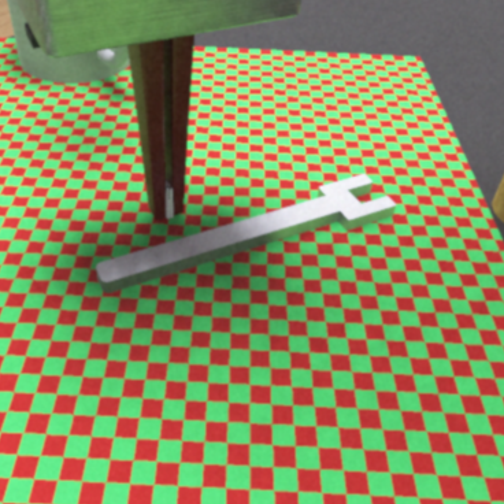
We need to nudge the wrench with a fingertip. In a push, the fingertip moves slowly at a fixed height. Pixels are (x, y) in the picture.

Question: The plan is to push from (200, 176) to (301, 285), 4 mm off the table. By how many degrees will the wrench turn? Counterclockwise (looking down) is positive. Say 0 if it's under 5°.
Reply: 27
